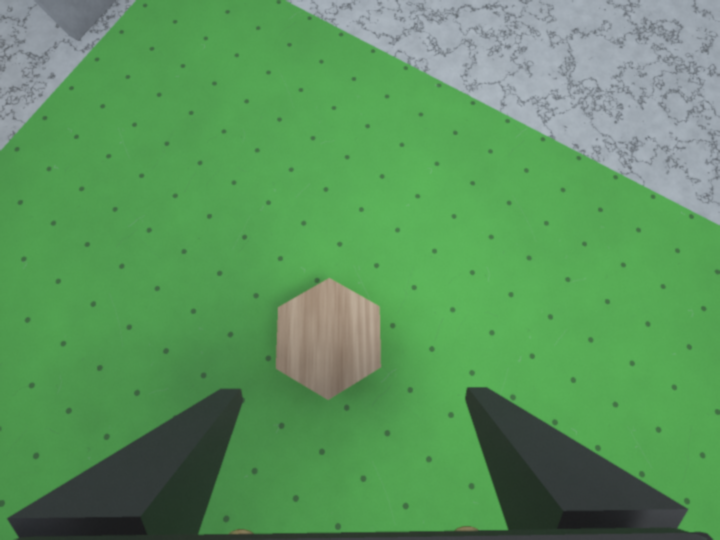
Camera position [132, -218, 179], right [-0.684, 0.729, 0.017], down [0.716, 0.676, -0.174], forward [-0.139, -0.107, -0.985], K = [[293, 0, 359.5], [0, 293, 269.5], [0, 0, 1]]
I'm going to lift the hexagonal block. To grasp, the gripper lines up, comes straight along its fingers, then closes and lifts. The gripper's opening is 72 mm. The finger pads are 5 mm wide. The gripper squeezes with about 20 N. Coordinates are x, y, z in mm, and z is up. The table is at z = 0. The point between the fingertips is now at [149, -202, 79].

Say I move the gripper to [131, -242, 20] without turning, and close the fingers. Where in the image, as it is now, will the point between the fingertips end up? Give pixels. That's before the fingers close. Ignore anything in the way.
[323, 289]

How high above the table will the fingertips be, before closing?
20 mm

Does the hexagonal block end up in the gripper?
No

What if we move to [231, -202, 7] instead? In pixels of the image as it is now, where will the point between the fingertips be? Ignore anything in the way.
[247, 481]

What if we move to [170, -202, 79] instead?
[308, 445]

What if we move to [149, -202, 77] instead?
[354, 391]

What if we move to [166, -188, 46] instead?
[351, 430]
